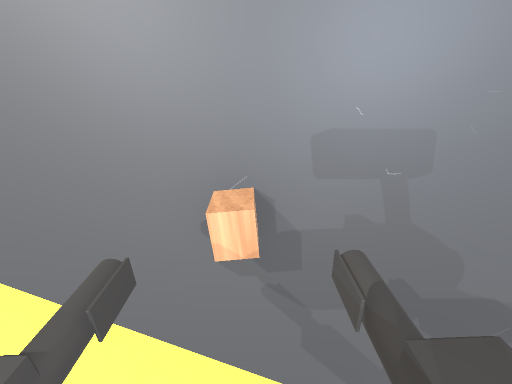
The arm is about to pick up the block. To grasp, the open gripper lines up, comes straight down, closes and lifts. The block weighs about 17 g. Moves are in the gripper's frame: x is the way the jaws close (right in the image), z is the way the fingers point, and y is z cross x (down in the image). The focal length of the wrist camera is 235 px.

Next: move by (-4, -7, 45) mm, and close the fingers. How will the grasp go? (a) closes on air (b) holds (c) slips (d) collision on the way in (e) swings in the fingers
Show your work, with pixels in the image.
Open fingertips: (158, 208) and (303, 202)
Their height above the table: 22 mm
Way in: clear.
The fingers overlap it by 10 mm from their tips.
Width at the pads: 26 mm
Once gripped, the pads press on it head-on.
Weight: about 17 g
Center of mass: (235, 222), 14 mm horizontally from the middle of where it's gripped
The pads can hold that.
Answer: b

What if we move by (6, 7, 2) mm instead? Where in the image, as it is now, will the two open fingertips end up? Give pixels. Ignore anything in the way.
(151, 280) and (342, 273)

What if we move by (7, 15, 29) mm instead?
(175, 254) and (325, 249)
